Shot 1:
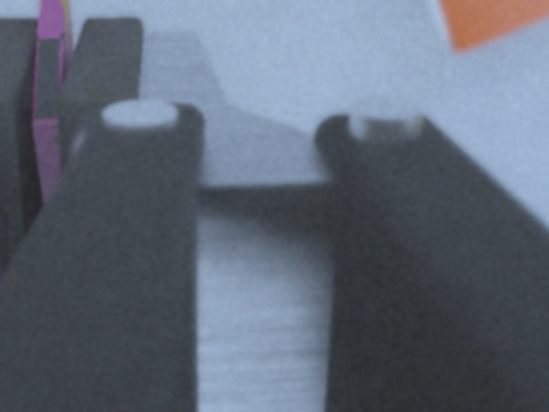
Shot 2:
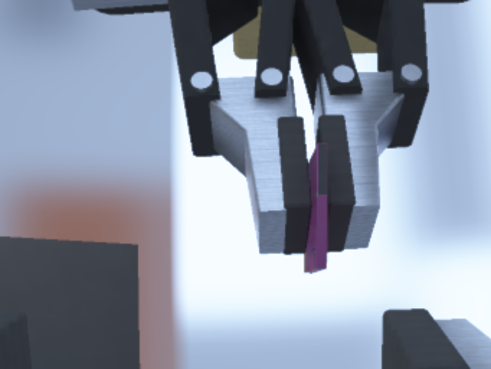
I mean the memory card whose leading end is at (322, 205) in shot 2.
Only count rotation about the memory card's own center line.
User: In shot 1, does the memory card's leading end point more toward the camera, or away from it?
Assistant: Away

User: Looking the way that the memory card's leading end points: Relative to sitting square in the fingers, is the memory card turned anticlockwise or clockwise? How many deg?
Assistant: Anticlockwise, 4°
